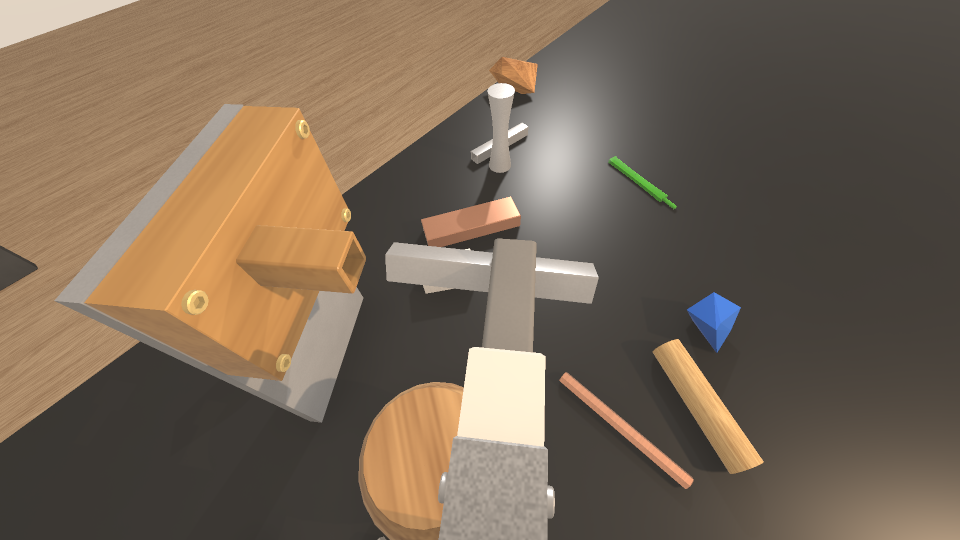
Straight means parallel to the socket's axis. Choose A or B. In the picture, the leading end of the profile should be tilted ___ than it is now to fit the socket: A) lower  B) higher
A
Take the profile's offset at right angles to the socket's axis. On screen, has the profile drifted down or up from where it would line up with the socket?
Up
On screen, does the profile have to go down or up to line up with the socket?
Down
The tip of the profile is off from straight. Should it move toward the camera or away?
away
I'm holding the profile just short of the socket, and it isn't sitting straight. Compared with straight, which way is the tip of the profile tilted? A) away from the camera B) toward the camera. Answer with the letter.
B
